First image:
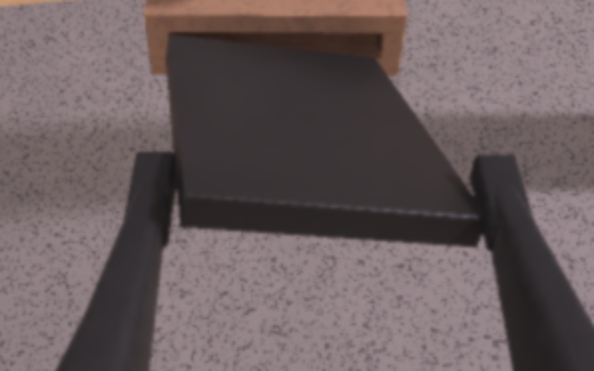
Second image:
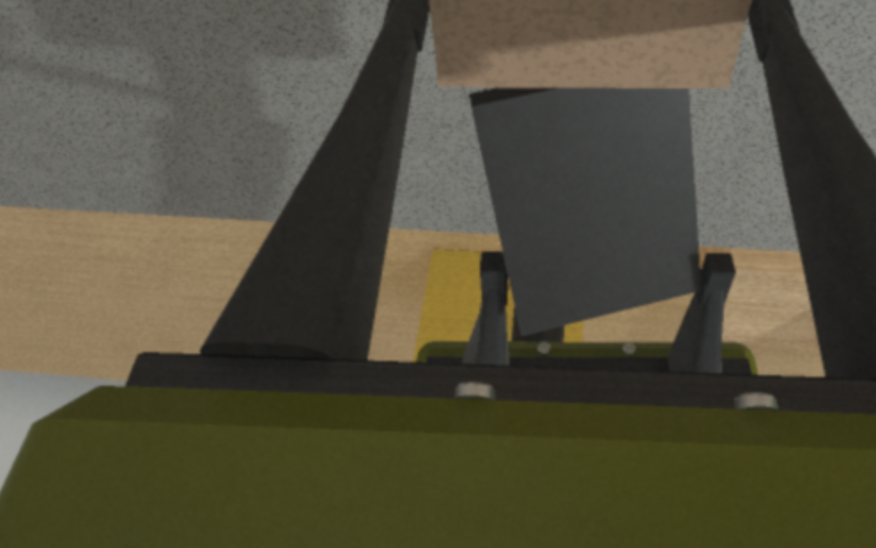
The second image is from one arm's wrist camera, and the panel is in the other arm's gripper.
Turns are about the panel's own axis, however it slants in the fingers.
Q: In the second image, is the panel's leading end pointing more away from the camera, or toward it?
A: toward

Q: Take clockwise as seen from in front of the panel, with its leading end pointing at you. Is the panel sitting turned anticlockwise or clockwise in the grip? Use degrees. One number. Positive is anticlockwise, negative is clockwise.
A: 10
